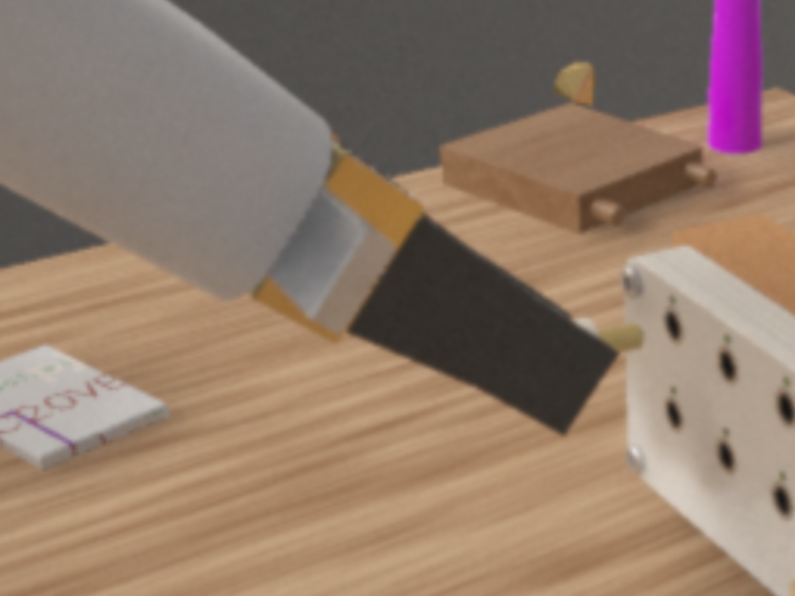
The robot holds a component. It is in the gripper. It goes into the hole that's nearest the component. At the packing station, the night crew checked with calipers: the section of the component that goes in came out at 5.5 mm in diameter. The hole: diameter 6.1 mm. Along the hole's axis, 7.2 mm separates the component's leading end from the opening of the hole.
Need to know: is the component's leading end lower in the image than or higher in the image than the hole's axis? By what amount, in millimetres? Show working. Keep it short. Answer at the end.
Tip at (640, 335), hole at (673, 325)
Gap along the axis ≈ 7.2 mm
Pushed straight in, it lands at (670, 327)
Its miss has a component of 0.9 px toward the bottom of the picture
Scale that way ≈ 4.88 px/mm
Offset = 0.9 / 4.88 = 0.2 mm
Answer: lower, 0.2 mm

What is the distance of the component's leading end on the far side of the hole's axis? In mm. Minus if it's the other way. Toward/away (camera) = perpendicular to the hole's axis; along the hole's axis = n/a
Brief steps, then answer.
Tip at (640, 335), hole at (673, 325)
Gap along the axis ≈ 7.2 mm
Pushed straight in, it lands at (670, 327)
Its miss has a component of 3.7 px to the far side
Scale that way ≈ 2.22 px/mm
Offset = 3.7 / 2.22 = 1.7 mm
Answer: 1.7
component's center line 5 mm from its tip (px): (618, 340)
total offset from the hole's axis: 1.7 mm
